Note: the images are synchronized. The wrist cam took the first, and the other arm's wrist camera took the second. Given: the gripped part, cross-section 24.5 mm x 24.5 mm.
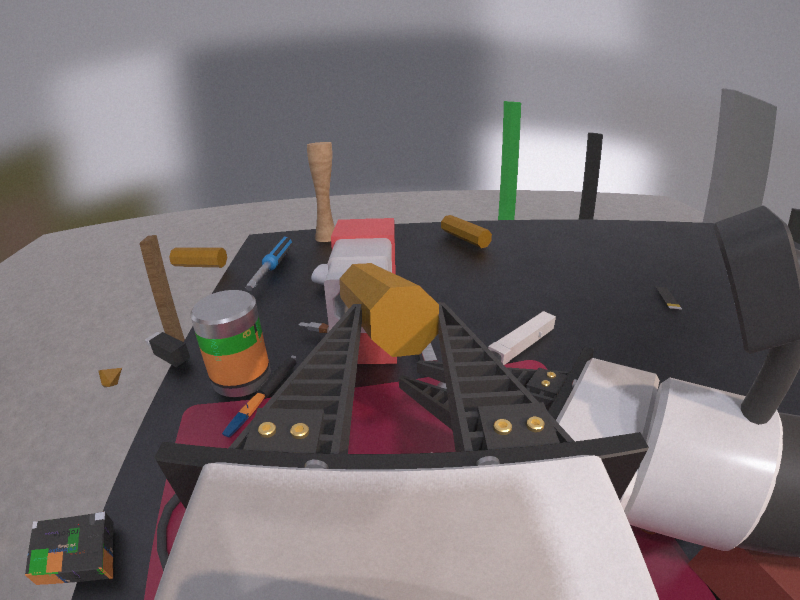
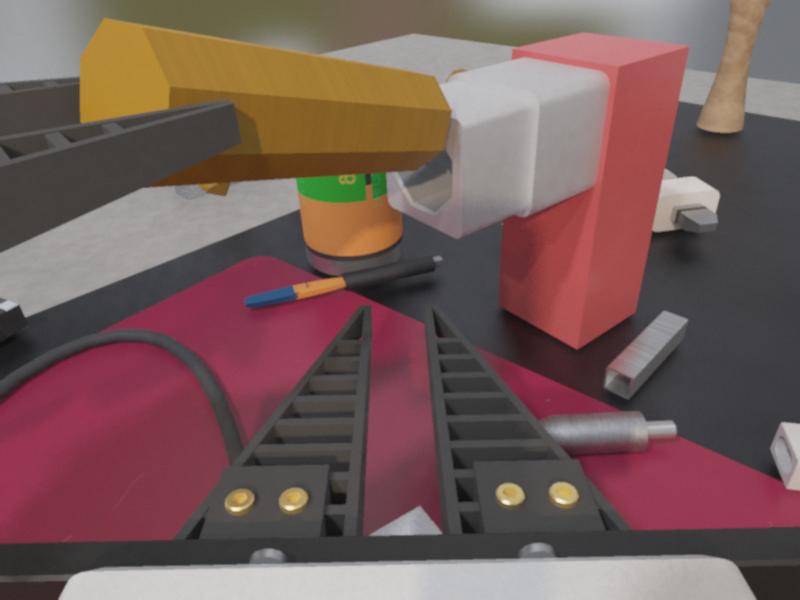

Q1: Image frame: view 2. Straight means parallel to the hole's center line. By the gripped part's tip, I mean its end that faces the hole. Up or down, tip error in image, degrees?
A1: Down 9°
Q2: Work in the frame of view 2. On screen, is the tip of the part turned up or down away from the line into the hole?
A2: down
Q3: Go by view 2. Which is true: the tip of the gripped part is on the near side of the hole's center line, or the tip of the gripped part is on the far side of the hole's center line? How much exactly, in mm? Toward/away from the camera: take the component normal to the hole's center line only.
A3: 11.0 mm to the near side
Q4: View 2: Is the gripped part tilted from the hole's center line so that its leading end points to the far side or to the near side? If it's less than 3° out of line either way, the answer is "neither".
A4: far side
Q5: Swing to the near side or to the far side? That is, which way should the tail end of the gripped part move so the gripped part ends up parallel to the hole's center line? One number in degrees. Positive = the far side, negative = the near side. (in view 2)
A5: 21
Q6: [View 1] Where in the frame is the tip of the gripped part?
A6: (362, 286)
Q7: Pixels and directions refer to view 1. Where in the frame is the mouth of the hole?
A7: (356, 306)
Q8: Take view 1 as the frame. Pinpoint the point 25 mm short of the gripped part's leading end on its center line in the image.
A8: (372, 294)
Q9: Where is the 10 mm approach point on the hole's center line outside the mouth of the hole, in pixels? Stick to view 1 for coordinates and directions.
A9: (355, 315)
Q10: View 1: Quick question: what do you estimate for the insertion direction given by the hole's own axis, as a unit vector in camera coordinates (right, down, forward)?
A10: [-0.01, -0.47, 0.88]
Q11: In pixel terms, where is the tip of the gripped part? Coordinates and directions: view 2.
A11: (409, 120)
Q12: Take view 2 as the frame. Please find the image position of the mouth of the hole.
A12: (421, 168)
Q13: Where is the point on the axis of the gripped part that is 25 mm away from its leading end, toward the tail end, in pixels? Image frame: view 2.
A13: (349, 117)
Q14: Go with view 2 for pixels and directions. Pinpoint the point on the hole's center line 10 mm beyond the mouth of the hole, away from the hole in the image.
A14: (394, 177)
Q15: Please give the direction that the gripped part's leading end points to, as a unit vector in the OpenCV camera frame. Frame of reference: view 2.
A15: [0.57, -0.21, 0.79]
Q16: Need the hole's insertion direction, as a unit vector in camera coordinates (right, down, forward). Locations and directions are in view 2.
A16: [0.78, -0.37, 0.50]
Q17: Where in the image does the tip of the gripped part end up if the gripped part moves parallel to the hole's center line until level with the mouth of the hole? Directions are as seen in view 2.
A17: (430, 114)
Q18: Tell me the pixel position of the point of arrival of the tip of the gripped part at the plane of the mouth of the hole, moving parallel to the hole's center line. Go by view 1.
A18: (363, 280)
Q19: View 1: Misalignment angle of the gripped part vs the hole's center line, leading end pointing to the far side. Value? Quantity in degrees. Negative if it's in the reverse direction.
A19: 20
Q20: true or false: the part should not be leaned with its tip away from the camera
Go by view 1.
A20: true
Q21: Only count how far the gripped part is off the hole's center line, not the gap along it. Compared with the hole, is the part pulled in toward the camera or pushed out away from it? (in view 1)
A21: Pulled in
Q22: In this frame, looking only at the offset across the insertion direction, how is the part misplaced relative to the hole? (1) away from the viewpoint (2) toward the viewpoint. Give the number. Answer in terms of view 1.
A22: 2
